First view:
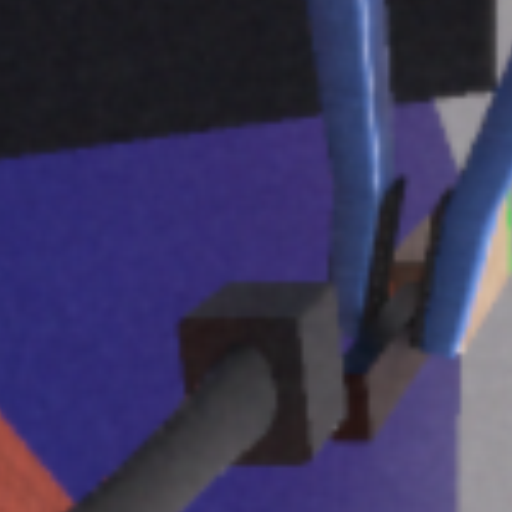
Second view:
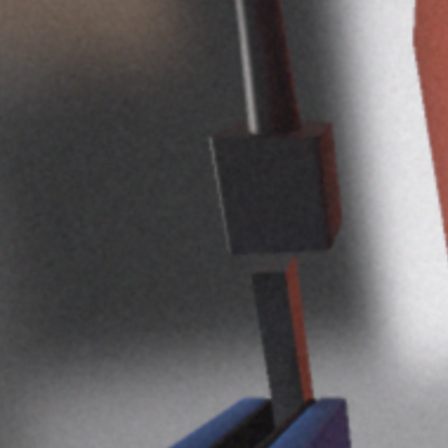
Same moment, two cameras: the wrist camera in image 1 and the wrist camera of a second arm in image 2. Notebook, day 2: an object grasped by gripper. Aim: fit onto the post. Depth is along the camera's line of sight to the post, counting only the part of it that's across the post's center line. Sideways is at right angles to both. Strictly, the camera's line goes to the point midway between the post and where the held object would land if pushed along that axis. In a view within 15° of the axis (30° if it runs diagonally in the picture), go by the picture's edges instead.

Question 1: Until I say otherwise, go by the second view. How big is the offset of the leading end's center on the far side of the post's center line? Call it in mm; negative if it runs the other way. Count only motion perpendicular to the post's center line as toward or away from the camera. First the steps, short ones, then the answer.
The second view: leading end at (290, 236), post at (273, 263)
The first view: leading end at (285, 350), post at (348, 408)
Let g be the gap along the axis, d the offset away from the second view's camera, and s the offset to the right in the second view
s ≈ 3.4 mm
In the second view it looks 4.4 mm out along the axis: 0.96 g + 0.28 d = 4.4
In the first view it looks -11.8 mm across the axis (right is positive): 0.76 d - 0.65 s = -11.8
Solving: g = 8.3 mm, d = -12.6 mm
So: -12.6
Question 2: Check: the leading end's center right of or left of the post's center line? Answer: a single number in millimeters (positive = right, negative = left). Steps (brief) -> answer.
Leading end at (290, 236), post at (273, 263)
Gap along the axis ≈ 8.3 mm
Pushed straight on, it lands at (296, 281)
Its miss has a component of 20.2 px right
Scale that way ≈ 5.94 px/mm
Offset = 20.2 / 5.94 = 3.4 mm
So: 3.4
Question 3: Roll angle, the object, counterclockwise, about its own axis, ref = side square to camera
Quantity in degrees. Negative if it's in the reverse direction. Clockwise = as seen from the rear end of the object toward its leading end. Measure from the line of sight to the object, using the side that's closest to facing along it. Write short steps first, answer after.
Across its leading end, its midline runs from (241, 238) to (337, 235)
Square to the camera, that would run from (240, 240) to (338, 232)
So it's rolled about 11° clockwise
So: -11
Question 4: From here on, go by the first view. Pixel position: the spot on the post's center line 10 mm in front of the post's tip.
(331, 432)
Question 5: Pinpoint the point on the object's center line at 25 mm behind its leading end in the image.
(228, 409)
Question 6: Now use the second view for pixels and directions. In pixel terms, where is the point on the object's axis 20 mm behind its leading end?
(274, 118)
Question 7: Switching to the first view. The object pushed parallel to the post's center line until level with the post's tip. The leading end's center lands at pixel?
(302, 333)
